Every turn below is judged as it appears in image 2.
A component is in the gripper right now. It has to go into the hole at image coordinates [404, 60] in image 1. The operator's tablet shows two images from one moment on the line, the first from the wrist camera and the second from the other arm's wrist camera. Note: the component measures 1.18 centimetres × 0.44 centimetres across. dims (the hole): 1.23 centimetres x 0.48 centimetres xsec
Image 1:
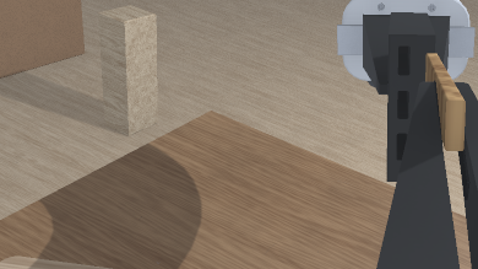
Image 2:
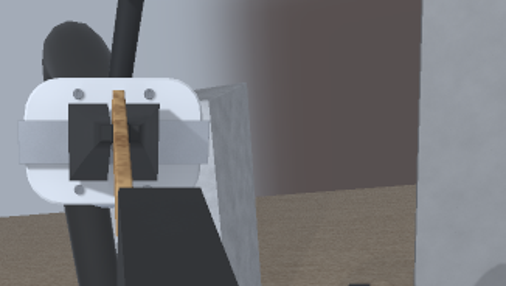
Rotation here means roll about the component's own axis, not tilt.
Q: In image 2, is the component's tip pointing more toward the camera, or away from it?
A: toward
